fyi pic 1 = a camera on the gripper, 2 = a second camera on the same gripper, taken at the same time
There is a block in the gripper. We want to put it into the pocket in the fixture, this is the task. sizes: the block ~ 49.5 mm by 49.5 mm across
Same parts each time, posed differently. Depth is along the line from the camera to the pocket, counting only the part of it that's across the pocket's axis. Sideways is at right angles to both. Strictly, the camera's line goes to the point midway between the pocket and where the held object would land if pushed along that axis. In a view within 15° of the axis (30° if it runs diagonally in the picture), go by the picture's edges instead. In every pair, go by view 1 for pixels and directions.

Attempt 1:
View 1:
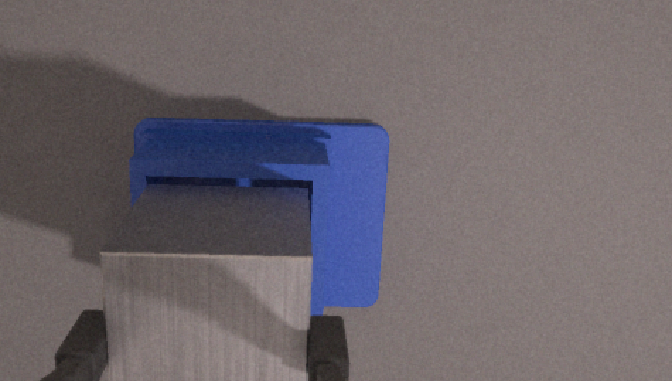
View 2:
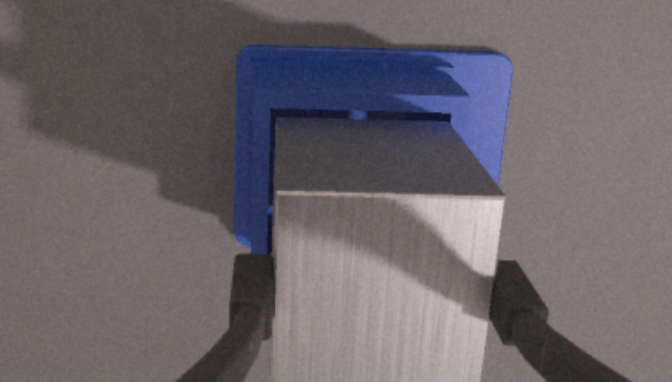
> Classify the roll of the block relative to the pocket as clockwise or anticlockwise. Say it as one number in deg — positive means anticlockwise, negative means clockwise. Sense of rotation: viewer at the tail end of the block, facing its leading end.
0
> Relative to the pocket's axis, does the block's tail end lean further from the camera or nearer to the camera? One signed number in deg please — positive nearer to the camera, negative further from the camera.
0
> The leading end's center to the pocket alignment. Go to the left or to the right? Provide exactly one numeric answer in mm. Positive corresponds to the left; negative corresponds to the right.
0.0

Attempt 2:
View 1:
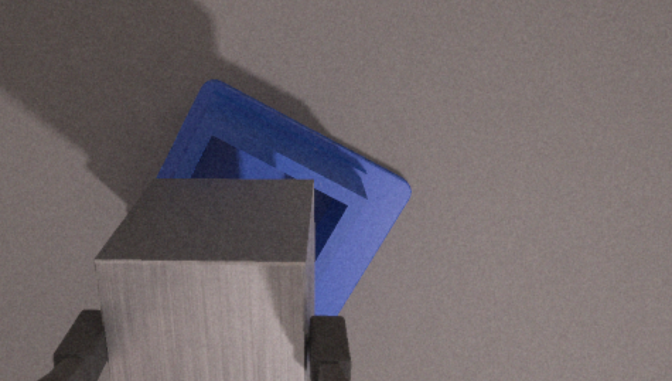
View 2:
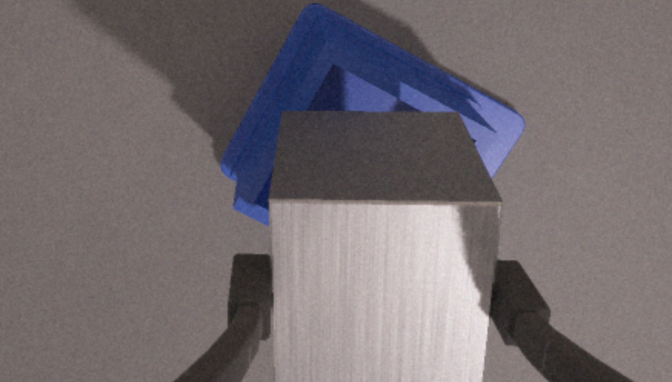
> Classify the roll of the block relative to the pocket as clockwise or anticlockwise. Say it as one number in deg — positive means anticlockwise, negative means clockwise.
29
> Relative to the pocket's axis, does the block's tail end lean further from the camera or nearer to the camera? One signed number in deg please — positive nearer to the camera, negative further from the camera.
-5
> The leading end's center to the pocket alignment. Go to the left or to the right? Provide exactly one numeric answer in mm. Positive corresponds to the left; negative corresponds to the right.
-1.8

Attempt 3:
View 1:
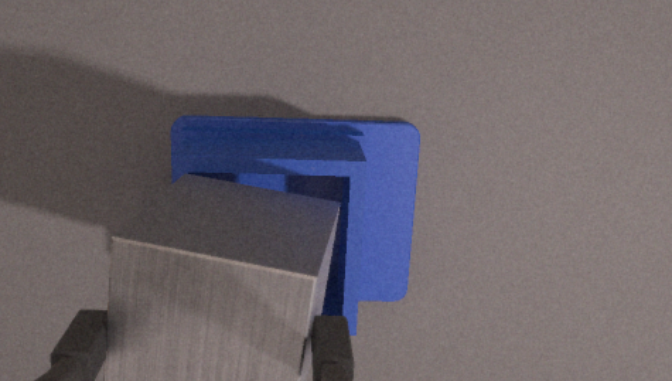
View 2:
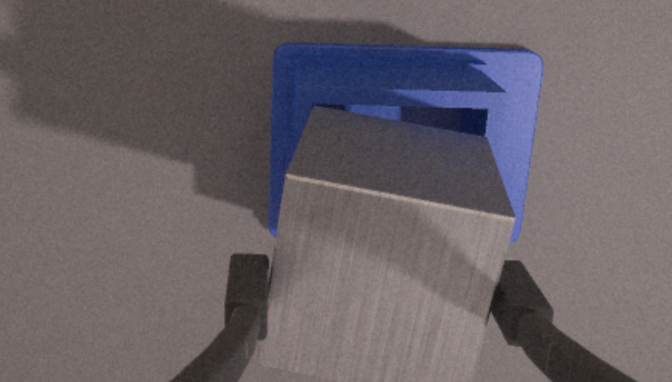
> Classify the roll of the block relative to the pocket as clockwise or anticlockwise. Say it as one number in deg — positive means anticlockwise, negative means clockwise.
-7
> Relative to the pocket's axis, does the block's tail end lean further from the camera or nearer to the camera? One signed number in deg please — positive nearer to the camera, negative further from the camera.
-1
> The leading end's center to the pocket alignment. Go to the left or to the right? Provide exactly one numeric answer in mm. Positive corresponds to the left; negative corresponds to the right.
-4.6

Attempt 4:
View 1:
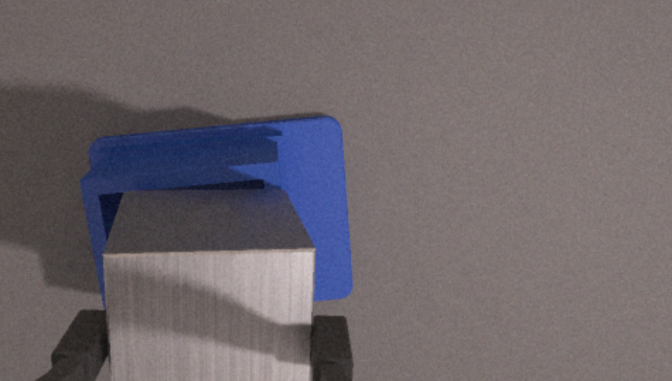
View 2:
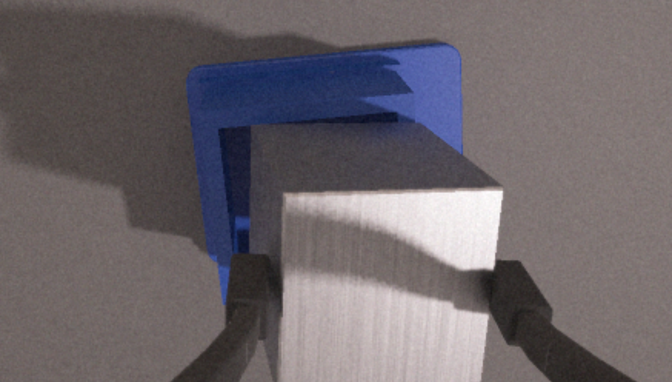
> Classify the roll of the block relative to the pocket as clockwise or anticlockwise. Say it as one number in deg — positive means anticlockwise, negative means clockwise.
-7
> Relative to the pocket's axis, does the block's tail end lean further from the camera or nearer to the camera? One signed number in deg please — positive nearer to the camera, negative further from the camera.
3
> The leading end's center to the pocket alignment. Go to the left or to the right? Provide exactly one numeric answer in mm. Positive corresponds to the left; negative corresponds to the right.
4.5

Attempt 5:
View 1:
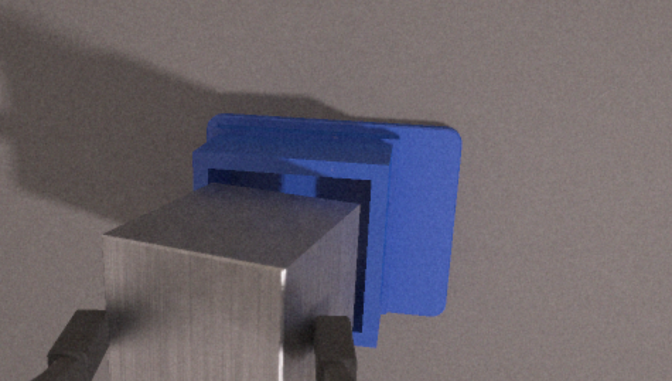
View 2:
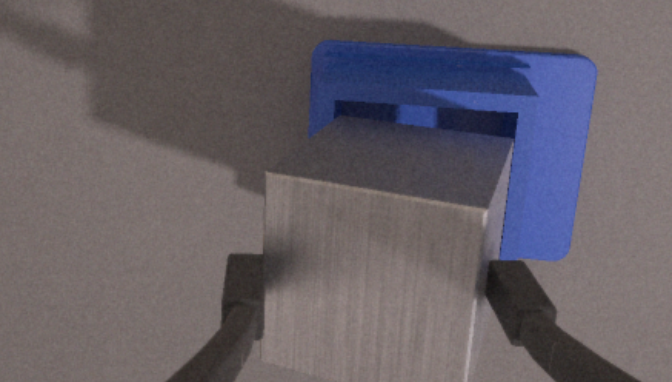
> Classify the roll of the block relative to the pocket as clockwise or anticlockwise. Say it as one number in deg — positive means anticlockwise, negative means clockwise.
0

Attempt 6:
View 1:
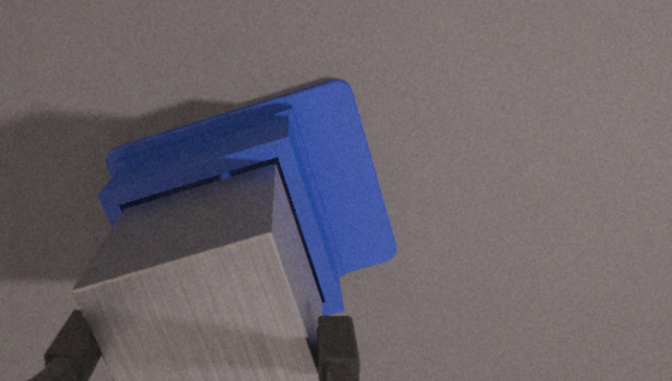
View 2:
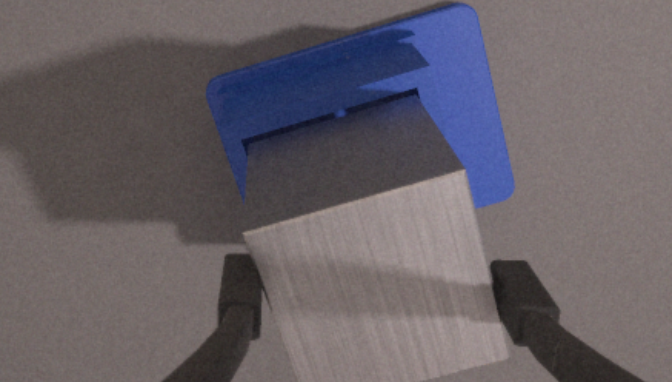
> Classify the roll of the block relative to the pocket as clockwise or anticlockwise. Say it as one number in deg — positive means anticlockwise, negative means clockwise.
0
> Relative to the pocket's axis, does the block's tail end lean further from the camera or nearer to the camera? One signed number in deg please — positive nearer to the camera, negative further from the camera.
0
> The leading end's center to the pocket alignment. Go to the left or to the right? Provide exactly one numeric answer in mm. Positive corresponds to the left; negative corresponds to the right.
0.3
